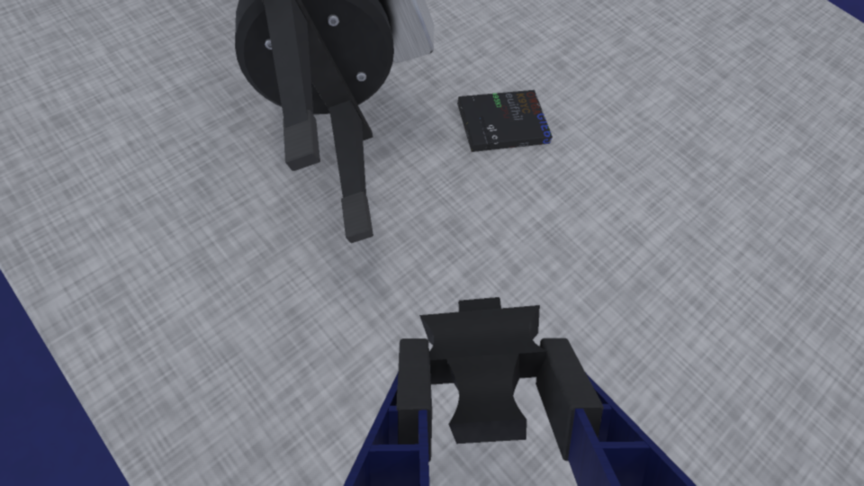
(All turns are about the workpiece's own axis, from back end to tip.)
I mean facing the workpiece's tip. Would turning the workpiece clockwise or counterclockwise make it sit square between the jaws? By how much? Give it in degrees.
counterclockwise, 10.2°

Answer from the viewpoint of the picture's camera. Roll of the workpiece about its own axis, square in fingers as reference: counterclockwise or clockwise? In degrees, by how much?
counterclockwise, 10.2°
